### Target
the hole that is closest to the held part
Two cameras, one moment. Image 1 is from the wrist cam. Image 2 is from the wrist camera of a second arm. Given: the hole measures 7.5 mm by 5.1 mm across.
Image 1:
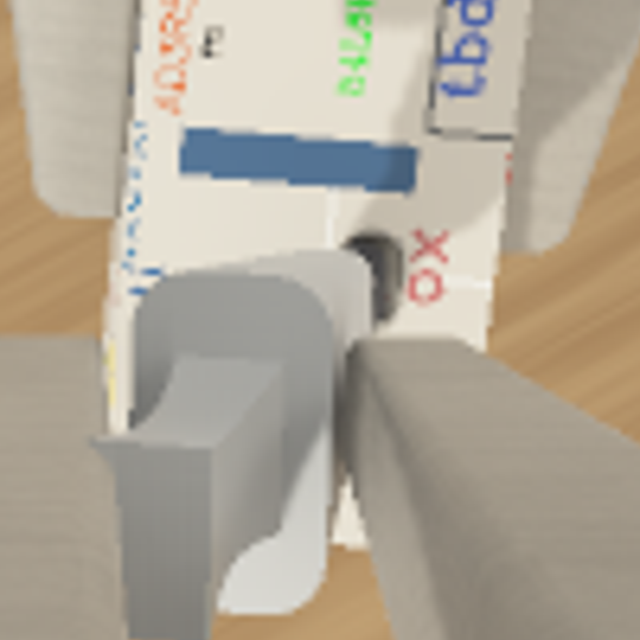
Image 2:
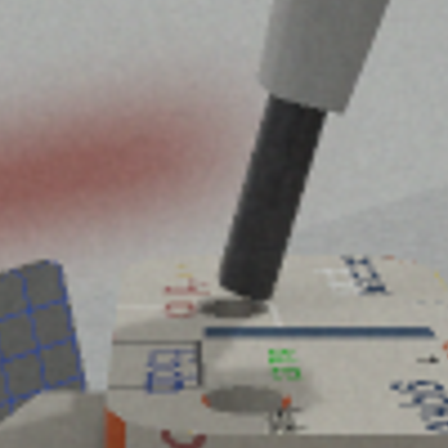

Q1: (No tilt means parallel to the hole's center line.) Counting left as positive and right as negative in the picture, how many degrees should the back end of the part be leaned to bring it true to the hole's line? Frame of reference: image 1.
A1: -15°
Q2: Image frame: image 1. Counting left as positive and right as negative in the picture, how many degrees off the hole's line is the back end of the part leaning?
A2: 15°
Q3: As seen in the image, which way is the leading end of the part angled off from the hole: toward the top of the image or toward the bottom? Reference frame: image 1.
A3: bottom
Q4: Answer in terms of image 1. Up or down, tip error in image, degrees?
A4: Down 2°
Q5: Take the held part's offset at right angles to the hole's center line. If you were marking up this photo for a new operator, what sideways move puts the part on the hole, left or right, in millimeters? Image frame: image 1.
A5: Right, 1 mm
